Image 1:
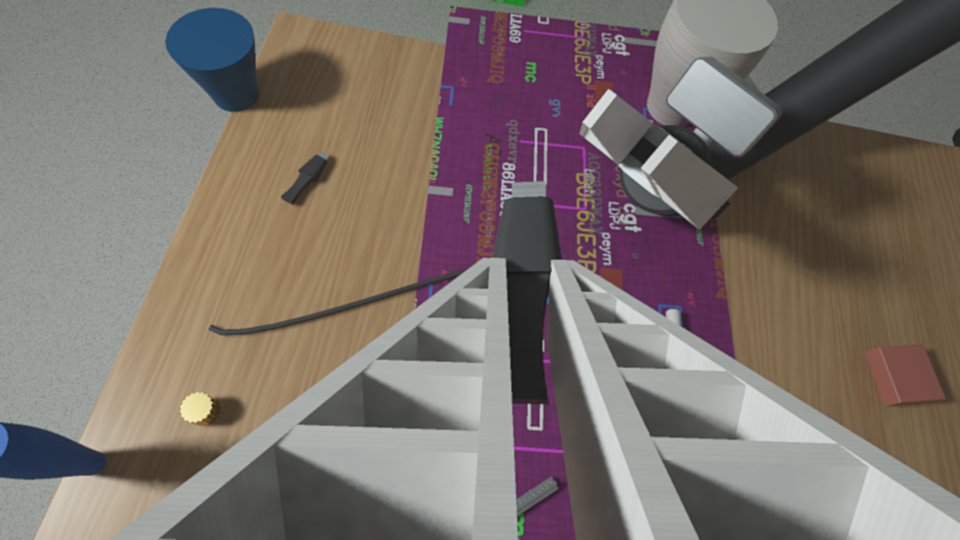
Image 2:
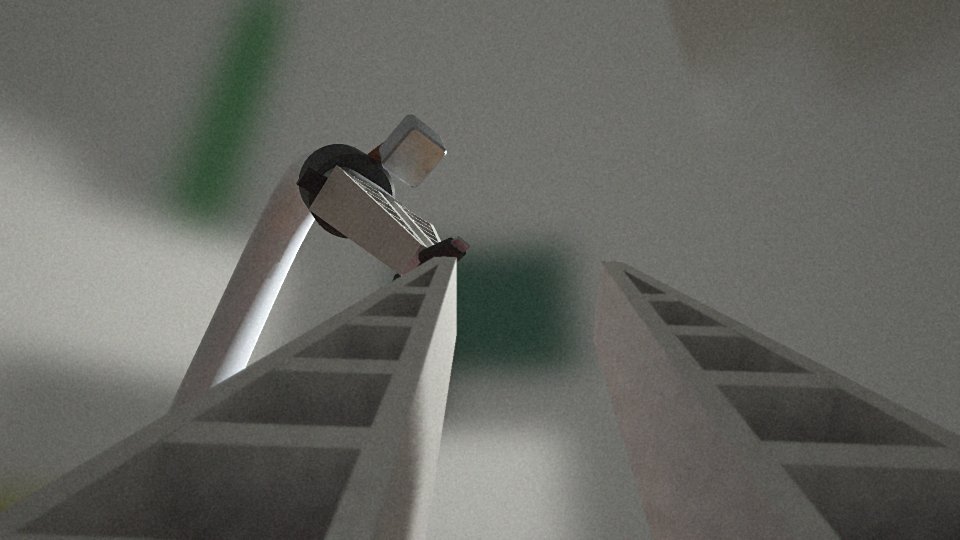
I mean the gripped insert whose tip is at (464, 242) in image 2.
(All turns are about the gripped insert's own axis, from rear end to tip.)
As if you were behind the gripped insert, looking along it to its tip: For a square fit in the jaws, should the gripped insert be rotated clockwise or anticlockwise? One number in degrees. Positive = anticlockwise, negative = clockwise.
-9
